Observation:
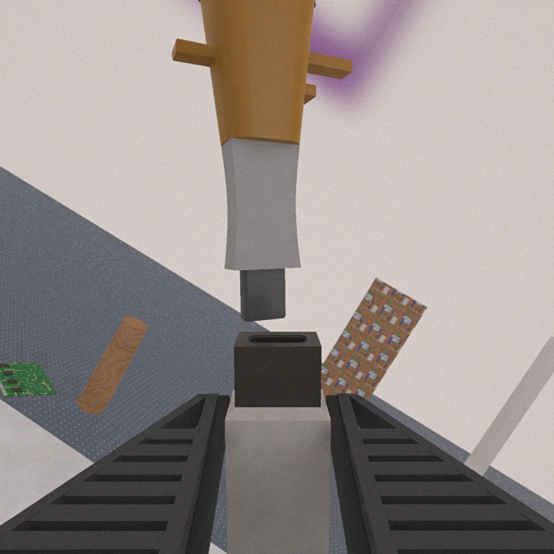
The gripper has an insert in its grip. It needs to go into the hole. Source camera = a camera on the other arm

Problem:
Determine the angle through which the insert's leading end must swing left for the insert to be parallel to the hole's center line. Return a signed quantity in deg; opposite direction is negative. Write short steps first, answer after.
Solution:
Leading end at (263, 318)
50 mm back along its center line: (258, 42)
If it were straight, that would be at (261, 36)
The difference has a component of 3.5 px left
At about 5.69 px/mm, that's 3.5 / 5.69 = 0.6 mm
Its rear end leans asin(0.6 / 50) = 1° that way, so its leading end points right
Answer: 1

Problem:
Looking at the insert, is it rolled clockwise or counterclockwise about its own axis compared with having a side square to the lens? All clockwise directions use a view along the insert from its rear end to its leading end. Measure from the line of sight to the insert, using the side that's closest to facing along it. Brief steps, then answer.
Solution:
Across its leading end, its midline runs from (243, 320) to (282, 316)
Square to the camera, that would run from (242, 319) to (284, 318)
So it's rolled about 22° counterclockwise
Answer: counterclockwise

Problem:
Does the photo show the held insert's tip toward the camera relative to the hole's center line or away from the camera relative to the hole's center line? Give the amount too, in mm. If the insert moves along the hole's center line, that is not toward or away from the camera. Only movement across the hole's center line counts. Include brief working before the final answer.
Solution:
Leading end at (263, 318), hole at (277, 338)
Gap along the axis ≈ 2.3 mm
Pushed straight in, it lands at (263, 330)
Its miss has a component of 8.2 px away from the camera
Scale that way ≈ 1.5 px/mm
Offset = 8.2 / 1.5 = 5.5 mm
Answer: 5.5 mm away

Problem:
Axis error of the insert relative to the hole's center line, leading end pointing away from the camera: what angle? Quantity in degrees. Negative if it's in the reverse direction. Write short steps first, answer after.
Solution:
If it were straight, the insert would be seen about 76° from end-on
It's seen about 79° from end-on
Its rear end leans 79 - 76 = 3° away from the camera, so its leading end points toward the camera
Answer: -3

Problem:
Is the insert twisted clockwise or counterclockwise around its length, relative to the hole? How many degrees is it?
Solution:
24 degrees counterclockwise

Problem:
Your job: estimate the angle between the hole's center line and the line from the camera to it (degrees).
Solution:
74

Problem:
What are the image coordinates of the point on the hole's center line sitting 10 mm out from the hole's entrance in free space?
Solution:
(277, 282)

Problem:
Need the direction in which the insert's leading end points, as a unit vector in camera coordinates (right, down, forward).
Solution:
[0.01, 1.00, 0.09]

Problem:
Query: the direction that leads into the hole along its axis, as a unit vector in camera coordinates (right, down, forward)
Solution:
[0.00, 0.99, 0.13]
